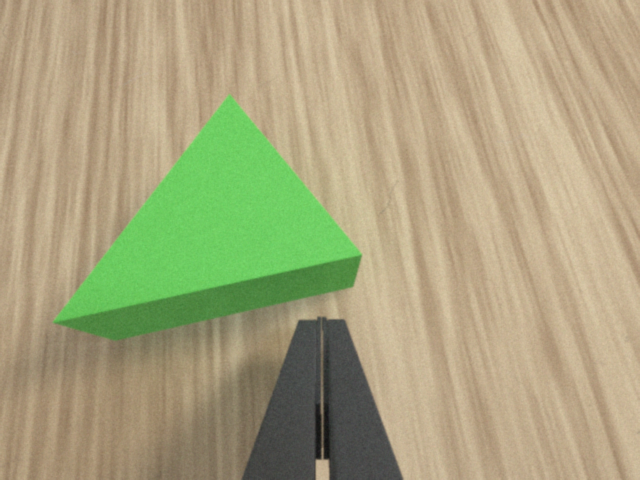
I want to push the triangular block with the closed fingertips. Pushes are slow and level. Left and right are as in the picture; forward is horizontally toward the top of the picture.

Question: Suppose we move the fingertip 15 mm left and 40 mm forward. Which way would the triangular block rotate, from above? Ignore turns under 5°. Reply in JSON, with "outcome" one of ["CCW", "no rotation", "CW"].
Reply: {"outcome": "CCW"}
